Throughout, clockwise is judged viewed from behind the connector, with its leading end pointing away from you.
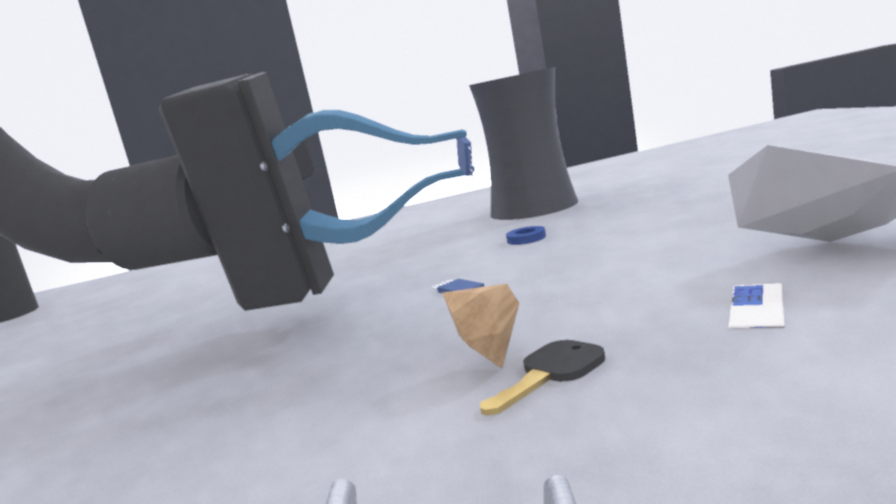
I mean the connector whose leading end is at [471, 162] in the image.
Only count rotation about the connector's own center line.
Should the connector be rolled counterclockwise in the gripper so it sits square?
No
